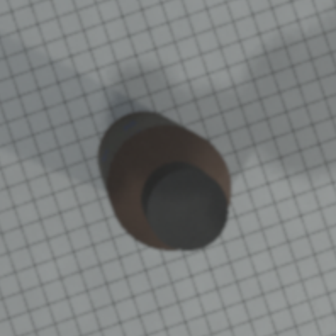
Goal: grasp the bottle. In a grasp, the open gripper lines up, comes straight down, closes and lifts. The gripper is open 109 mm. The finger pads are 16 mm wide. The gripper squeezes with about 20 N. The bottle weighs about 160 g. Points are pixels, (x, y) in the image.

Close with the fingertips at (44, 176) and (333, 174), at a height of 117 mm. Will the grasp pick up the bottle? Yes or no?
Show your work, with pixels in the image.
Way in: clear.
The fingers overlap it by 25 mm from their tips.
Width at the pads: 29 mm
Once gripped, the pads press on it about 15° from head-on.
Weight: about 160 g
Center of mass: (158, 174), 8 mm horizontally from the middle of where it's gripped
The pads can hold that.
Answer: Yes
